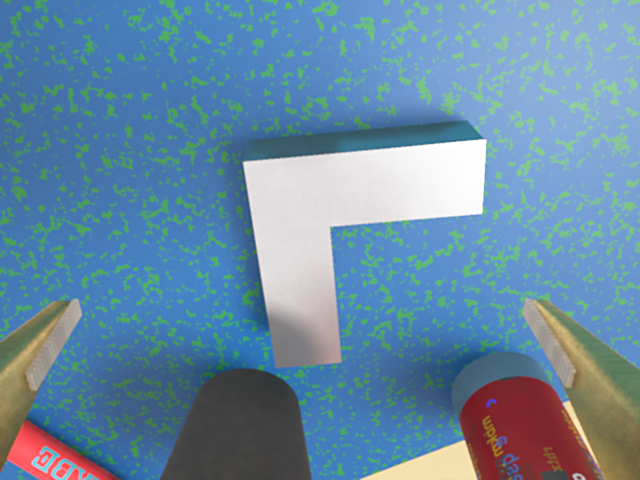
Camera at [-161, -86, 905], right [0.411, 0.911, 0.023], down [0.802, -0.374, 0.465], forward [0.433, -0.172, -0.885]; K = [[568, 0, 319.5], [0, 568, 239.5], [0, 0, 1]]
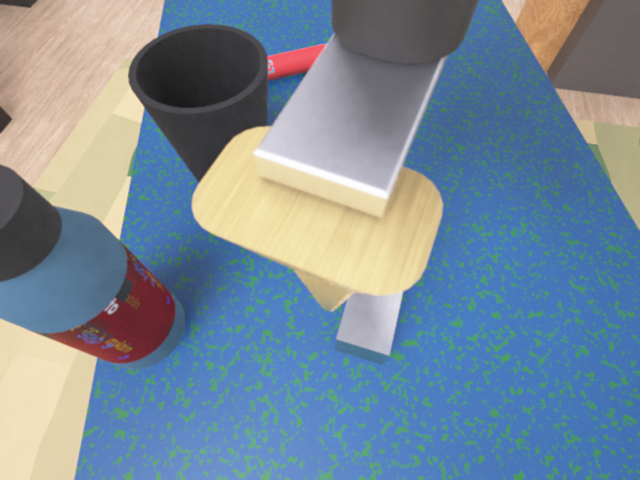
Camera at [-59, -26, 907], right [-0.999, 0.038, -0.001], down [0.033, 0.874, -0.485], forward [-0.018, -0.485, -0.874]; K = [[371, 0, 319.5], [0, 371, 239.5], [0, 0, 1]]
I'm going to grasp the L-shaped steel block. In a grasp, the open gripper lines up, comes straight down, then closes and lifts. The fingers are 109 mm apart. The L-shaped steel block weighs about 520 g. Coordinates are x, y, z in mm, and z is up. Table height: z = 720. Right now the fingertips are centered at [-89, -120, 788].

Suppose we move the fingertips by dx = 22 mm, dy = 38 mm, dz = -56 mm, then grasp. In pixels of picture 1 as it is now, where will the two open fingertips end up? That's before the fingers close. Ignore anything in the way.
[273, 222] and [593, 222]

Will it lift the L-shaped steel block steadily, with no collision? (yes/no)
no

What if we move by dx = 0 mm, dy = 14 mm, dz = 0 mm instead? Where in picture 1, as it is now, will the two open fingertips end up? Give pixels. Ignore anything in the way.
[129, 286] and [579, 285]

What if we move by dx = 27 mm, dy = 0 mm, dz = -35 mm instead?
[169, 309] and [508, 308]

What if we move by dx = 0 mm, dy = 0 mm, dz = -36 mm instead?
[122, 238] and [483, 239]

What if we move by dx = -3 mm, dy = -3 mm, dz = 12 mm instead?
[42, 331] and [527, 329]
